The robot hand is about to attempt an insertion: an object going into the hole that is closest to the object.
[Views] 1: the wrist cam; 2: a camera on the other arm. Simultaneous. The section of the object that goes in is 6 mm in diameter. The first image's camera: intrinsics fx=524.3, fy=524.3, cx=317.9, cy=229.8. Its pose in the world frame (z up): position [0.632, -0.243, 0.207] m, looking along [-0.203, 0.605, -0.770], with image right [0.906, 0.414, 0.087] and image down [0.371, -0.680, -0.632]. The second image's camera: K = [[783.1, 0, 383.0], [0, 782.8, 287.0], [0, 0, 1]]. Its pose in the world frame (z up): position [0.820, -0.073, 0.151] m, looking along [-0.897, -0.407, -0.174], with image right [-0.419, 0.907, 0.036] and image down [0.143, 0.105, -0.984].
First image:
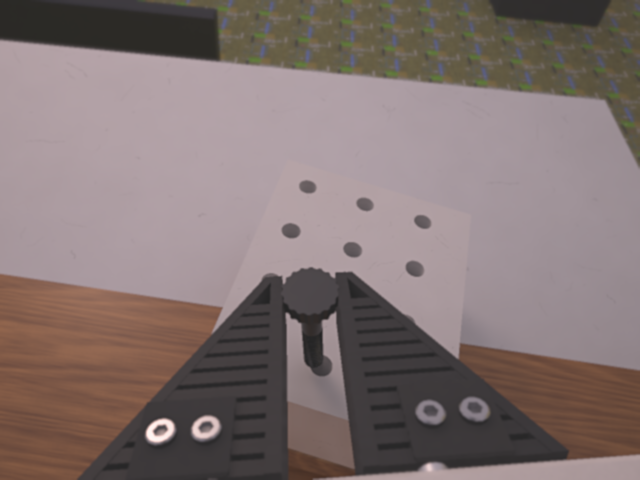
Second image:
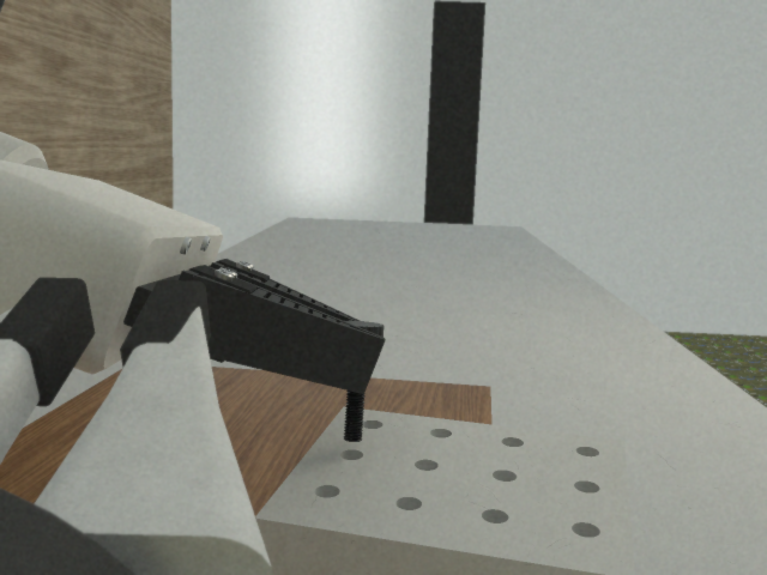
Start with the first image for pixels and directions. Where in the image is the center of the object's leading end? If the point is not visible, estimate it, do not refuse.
[313, 359]

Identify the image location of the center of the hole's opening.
[321, 365]

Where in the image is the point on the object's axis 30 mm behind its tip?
[310, 303]

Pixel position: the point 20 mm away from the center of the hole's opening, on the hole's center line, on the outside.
[333, 335]

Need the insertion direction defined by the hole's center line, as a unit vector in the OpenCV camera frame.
[-0.16, 0.61, 0.78]

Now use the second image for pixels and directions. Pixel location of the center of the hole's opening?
[351, 454]

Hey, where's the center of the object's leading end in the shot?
[352, 439]

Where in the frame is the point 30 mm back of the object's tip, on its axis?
[359, 343]

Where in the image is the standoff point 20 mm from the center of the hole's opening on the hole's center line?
[352, 393]

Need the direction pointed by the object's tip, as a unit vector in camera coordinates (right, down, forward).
[-0.07, 1.00, 0.07]

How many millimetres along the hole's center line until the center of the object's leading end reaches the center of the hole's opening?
4 mm

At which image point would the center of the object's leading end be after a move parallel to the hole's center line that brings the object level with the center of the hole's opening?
[352, 450]

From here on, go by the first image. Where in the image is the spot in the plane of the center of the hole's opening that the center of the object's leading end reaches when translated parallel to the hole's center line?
[311, 364]

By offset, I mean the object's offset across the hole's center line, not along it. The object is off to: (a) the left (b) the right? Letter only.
a

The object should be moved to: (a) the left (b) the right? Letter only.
b

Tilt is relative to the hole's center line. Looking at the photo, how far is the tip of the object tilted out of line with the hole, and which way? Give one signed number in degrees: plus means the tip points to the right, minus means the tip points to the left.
11°

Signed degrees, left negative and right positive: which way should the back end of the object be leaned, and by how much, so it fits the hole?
+11°
